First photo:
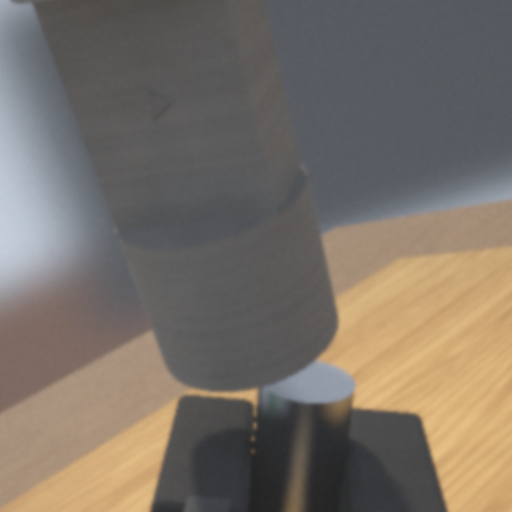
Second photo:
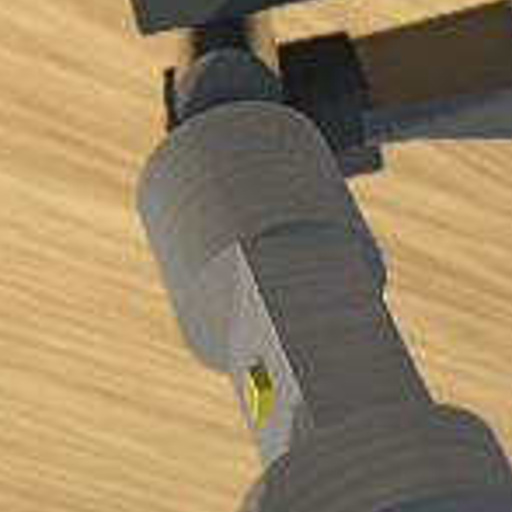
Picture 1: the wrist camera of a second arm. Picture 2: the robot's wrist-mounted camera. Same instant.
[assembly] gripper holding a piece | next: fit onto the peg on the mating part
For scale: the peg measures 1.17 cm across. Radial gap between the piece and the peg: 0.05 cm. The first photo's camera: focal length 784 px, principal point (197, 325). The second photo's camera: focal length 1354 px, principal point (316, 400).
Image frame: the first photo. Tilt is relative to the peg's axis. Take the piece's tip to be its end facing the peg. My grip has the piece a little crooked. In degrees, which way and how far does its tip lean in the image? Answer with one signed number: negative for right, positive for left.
-17°
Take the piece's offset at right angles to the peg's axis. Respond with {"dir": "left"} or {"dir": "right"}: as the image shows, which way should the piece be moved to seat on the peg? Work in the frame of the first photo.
{"dir": "right"}
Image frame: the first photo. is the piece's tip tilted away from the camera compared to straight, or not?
yes
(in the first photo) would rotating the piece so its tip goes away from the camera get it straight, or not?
no
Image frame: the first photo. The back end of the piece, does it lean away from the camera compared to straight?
No
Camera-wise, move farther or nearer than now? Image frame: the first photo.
Nearer
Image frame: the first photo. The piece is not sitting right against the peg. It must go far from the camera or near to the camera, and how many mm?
Near to the camera, by 1.1 mm.
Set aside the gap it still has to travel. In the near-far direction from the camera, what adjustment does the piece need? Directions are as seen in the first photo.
Move it nearer the camera.
